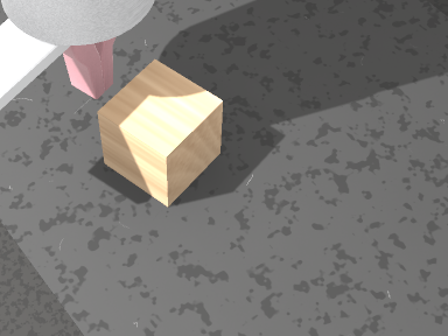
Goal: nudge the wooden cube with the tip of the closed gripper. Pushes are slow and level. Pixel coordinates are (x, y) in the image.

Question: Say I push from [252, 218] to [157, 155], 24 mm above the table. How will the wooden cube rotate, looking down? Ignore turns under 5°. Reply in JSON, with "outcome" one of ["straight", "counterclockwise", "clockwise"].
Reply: {"outcome": "clockwise"}

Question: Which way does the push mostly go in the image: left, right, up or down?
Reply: left
